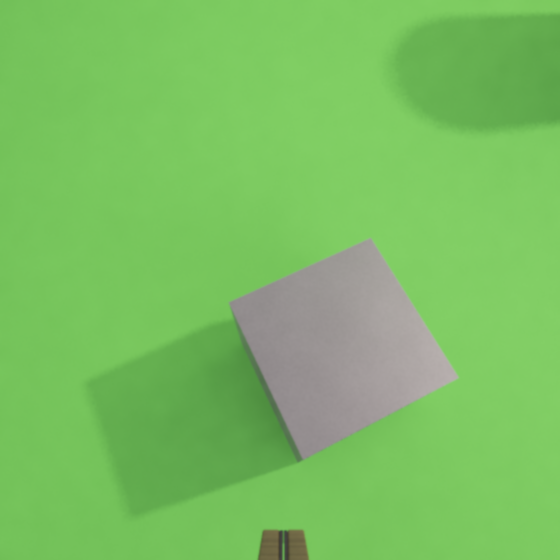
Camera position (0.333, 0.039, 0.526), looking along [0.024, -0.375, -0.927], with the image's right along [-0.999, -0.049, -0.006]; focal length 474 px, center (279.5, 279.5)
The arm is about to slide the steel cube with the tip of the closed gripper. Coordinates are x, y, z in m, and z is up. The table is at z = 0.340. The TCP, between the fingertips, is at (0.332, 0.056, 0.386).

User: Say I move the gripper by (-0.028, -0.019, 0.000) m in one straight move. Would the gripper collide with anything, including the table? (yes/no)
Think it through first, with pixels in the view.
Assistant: Path of the gripper's tip: (283, 545) to (387, 471)
Height above the table: 0.046 m to 0.046 m
Nothing is in the way.
Answer: no

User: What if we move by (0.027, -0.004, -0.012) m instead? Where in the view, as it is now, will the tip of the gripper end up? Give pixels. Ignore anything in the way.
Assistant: (189, 518)

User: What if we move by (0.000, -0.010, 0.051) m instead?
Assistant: (286, 523)

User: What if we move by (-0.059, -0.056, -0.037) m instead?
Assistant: (448, 368)

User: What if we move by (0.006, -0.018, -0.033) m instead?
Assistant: (267, 470)

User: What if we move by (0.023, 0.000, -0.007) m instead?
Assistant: (200, 537)
